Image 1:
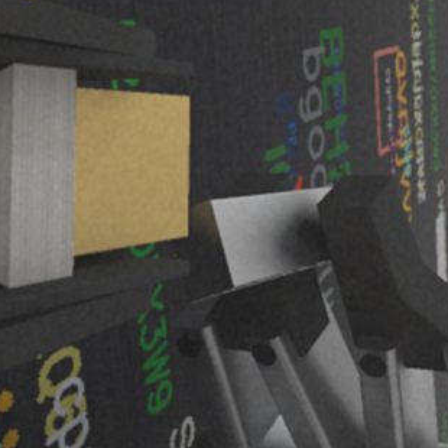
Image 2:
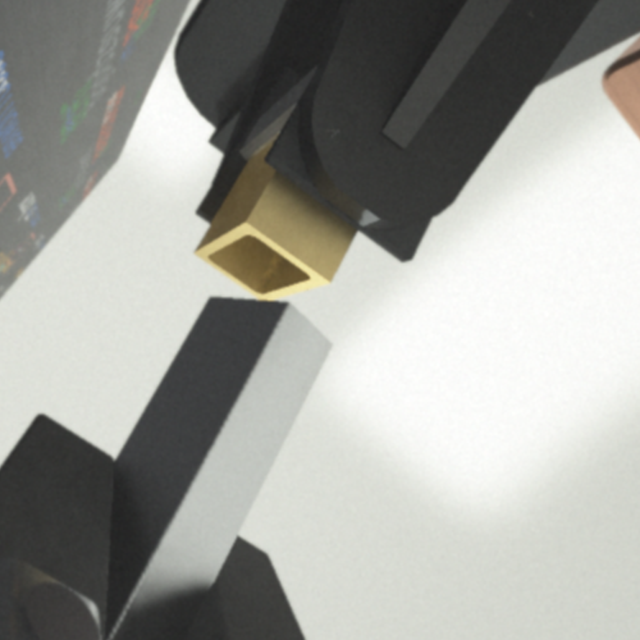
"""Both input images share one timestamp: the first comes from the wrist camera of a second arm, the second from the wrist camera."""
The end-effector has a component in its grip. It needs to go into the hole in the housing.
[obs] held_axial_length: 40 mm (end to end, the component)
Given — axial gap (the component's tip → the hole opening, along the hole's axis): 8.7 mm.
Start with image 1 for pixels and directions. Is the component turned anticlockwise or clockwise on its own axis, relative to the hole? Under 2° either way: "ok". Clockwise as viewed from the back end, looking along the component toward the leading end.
clockwise
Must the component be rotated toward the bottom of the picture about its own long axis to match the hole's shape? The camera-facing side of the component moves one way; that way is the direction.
yes
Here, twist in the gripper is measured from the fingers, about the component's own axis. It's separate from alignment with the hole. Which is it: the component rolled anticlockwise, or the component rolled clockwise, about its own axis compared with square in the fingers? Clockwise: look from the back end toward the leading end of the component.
clockwise
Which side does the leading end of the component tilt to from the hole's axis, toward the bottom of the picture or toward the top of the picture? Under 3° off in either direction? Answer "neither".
neither
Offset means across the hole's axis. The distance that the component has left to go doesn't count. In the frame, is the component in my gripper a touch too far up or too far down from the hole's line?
down
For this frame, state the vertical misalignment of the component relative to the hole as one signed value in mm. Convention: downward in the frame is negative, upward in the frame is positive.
-11.0 mm
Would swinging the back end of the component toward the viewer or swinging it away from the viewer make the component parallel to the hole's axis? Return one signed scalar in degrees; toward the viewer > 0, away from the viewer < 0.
0
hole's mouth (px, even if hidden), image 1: (147, 165)
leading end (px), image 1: (199, 251)
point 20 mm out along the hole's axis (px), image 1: (254, 160)
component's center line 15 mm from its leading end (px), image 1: (270, 237)
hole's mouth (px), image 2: (255, 266)
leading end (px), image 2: (268, 319)
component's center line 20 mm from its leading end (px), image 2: (166, 506)
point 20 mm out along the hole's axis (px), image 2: (172, 414)
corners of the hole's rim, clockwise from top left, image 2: (204, 257), (250, 232), (314, 278), (260, 295)
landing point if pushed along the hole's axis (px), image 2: (307, 247)
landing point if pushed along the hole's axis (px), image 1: (147, 262)
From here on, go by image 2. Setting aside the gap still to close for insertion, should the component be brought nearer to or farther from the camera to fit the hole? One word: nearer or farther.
farther
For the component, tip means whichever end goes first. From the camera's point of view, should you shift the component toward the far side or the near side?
The far side
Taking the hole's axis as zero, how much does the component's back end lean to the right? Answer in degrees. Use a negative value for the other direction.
0
